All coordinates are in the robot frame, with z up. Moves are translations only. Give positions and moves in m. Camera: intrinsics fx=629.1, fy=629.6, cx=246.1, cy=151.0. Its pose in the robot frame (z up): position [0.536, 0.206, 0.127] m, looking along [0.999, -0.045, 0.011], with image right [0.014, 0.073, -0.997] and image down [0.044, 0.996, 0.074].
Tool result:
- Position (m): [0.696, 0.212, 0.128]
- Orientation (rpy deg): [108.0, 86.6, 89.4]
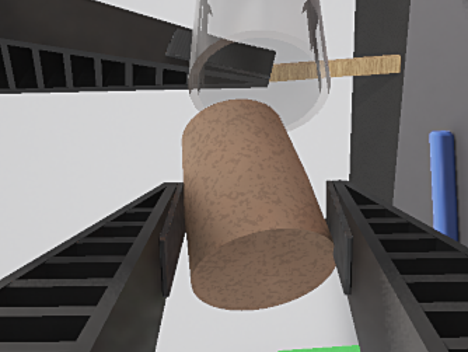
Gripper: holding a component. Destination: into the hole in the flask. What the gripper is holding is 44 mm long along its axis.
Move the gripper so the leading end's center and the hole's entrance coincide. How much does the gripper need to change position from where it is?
[-0.007, -0.012, -0.008]

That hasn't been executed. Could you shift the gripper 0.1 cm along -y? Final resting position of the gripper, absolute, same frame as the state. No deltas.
[0.696, 0.211, 0.128]
